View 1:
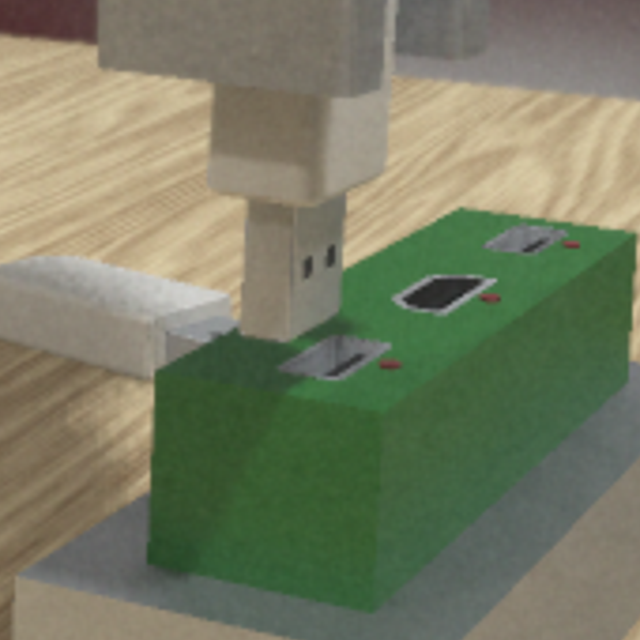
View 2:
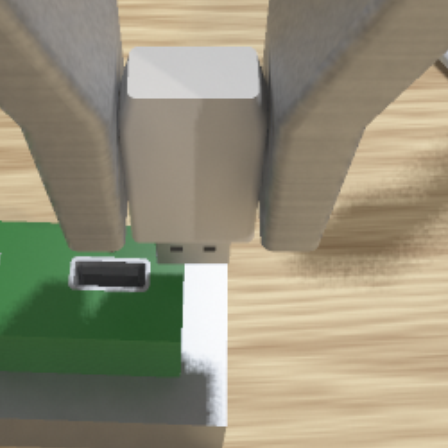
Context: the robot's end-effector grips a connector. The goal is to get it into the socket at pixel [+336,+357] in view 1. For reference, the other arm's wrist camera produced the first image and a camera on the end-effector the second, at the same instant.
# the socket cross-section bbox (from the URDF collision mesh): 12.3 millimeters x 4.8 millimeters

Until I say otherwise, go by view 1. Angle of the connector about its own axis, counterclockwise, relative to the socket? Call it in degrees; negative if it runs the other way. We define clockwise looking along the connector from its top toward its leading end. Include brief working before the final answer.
Across its leading end, its midline runs from (265, 320) to (315, 328)
Matched to the socket, that would run from (265, 320) to (314, 329)
So it's rolled about 2° counterclockwise
Answer: +2

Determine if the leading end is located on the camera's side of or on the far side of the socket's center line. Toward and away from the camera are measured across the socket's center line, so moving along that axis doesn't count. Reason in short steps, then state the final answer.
View 1: leading end at (290, 324), socket at (336, 357)
View 2: leading end at (193, 252), socket at (109, 274)
Let g be the gap along the axis, d the offset away from view 1's camera, and s the offset to the right in view 1
s ≈ -4.1 mm
In view 1 it looks 2.5 mm out along the axis: 0.96 g + 0.28 d = 2.5
In view 2 it looks 14.1 mm across the axis (right is positive): -0.98 d - 0.18 s = 14.1
Solving: g = 6.6 mm, d = -13.6 mm
Answer: Camera's side

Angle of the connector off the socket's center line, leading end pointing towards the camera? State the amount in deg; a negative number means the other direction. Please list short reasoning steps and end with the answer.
If it were straight, the connector would be seen about 75° from end-on
It's seen about 76° from end-on
Its top leans 76 - 75 = 1° away from the camera, so its leading end points towards the camera
Answer: +1
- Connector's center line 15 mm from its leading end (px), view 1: (300, 148)
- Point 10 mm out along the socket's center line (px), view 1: (341, 248)
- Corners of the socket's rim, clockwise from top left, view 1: (284, 369), (337, 337), (385, 345), (334, 378)
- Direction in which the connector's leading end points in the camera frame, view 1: [-0.06, 0.99, 0.08]
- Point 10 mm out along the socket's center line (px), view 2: (106, 247)
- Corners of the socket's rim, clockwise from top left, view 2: (75, 260), (146, 262), (144, 288), (72, 285)
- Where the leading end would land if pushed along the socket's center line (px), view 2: (192, 269)
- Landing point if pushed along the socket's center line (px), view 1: (286, 400)
